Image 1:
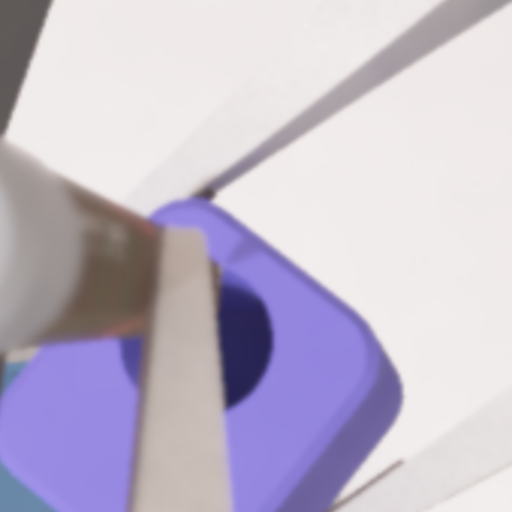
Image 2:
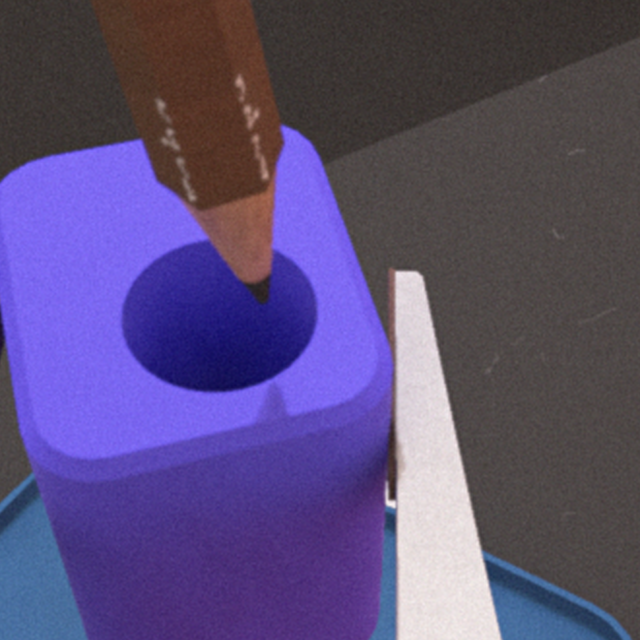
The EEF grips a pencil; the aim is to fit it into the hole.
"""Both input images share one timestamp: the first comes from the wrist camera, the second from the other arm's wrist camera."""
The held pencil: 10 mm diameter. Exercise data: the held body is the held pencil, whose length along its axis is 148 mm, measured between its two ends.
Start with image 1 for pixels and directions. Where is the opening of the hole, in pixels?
x=196, y=340
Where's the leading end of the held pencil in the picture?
x=189, y=287
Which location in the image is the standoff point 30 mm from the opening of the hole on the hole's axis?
x=148, y=305
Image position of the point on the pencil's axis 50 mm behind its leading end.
x=146, y=279
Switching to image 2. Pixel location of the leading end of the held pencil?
x=263, y=299
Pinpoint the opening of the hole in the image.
x=220, y=312
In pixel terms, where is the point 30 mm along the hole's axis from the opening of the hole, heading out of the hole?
x=192, y=51
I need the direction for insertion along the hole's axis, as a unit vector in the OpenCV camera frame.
[-0.03, 0.63, 0.78]
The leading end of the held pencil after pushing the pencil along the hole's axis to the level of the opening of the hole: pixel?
x=265, y=340
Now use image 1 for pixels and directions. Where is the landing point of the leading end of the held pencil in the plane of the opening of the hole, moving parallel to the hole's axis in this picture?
x=197, y=294
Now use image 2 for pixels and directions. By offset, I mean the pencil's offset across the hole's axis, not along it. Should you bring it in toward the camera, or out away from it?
Out away from it
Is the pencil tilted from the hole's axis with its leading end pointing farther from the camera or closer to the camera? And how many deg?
closer, 1°
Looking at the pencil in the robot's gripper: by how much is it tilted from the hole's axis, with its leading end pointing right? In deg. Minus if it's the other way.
9
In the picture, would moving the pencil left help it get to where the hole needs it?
Yes
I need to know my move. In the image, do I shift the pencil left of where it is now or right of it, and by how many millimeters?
Left of it, 3.7 mm
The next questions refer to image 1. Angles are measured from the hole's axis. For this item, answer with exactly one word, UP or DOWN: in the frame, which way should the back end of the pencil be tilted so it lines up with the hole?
UP
